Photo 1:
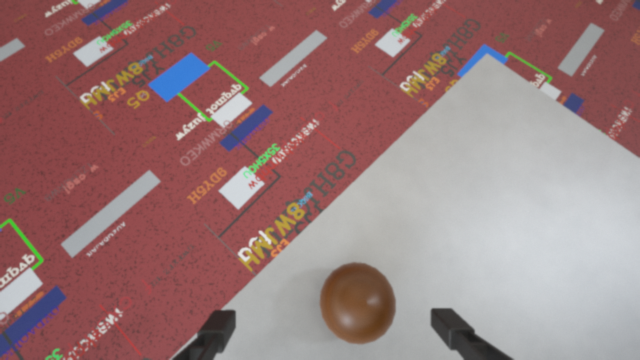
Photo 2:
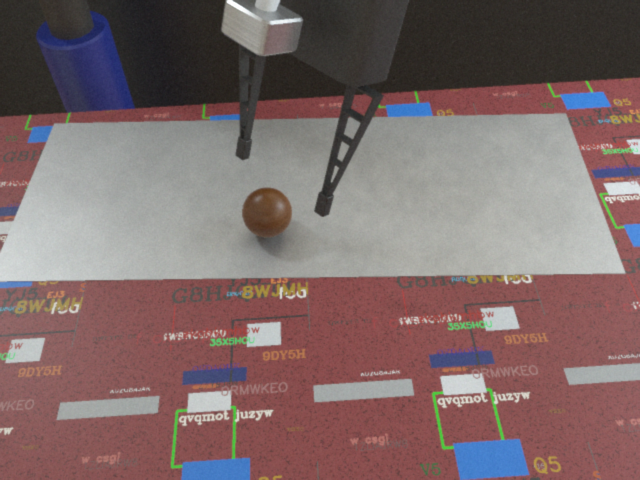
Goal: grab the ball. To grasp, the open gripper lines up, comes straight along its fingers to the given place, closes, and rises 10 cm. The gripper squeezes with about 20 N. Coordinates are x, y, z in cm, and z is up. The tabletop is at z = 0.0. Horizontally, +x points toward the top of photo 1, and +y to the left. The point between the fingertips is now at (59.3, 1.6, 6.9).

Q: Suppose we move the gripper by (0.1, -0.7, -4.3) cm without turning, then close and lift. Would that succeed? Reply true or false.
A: true

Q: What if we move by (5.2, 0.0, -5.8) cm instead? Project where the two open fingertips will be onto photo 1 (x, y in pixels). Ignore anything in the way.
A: (263, 229) and (389, 229)

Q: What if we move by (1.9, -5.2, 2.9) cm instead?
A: (356, 273) and (580, 272)

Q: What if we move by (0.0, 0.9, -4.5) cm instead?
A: (239, 311) and (387, 309)

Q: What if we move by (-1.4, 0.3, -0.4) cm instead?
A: (229, 353) and (424, 350)

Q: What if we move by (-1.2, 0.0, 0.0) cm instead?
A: (233, 347) and (433, 345)

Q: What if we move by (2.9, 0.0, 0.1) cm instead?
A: (241, 254) and (423, 253)

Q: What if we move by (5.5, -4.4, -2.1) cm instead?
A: (329, 212) and (478, 212)

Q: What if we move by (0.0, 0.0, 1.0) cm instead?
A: (230, 321) and (439, 319)
